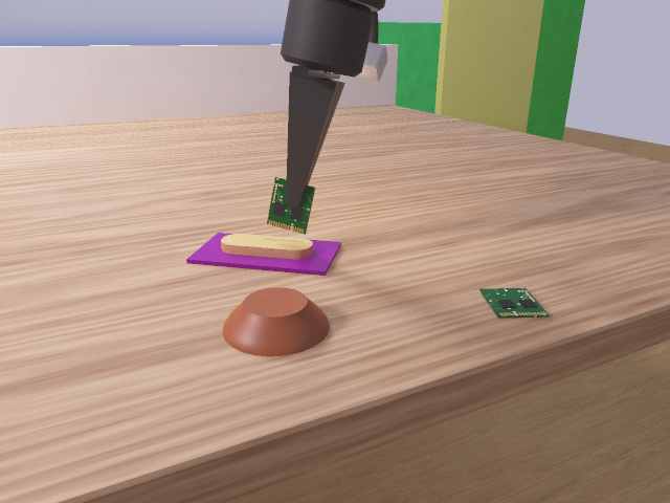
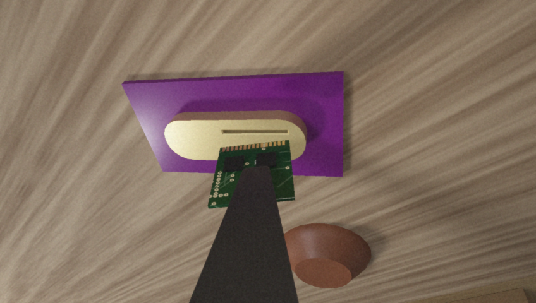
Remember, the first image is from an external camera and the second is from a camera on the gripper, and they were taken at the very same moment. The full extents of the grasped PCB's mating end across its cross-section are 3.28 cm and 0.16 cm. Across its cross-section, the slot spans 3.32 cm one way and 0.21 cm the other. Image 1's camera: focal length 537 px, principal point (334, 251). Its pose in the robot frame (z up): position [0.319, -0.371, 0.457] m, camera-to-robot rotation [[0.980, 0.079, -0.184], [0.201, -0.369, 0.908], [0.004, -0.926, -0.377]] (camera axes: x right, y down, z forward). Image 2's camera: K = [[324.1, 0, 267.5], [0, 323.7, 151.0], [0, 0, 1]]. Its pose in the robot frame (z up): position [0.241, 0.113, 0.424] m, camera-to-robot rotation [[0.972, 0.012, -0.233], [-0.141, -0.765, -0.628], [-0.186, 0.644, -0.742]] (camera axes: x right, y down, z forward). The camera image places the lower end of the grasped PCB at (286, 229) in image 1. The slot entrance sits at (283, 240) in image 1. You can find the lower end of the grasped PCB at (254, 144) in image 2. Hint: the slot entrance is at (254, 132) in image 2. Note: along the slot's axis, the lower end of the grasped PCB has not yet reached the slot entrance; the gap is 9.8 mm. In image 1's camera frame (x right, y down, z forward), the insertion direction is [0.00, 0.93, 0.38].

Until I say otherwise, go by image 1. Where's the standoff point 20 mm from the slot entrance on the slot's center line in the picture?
(282, 216)
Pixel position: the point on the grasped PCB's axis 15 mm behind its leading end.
(289, 211)
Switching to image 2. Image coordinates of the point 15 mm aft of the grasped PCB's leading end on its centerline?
(253, 164)
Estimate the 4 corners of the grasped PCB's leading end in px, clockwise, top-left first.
(220, 147), (289, 139), (289, 142), (220, 150)
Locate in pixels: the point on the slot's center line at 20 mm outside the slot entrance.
(244, 159)
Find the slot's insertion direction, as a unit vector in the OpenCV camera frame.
[0.19, -0.64, 0.74]
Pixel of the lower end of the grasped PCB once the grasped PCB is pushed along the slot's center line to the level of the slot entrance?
(259, 132)
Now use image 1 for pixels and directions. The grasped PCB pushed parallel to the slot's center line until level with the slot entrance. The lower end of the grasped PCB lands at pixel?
(286, 240)
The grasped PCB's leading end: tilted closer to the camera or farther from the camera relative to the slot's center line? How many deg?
Closer, 1 degree
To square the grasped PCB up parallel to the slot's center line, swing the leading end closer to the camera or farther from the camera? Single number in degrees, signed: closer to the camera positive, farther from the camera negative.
-1
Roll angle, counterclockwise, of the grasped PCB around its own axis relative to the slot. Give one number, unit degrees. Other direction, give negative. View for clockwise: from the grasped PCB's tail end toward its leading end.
0
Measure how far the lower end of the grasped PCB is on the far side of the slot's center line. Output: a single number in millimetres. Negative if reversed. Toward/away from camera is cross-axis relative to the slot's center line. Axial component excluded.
-0.6
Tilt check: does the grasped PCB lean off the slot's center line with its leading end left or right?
Left
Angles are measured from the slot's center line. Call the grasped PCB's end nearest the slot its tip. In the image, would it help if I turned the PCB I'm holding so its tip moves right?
Yes
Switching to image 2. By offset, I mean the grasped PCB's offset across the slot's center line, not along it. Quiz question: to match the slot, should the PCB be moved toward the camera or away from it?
Away from it
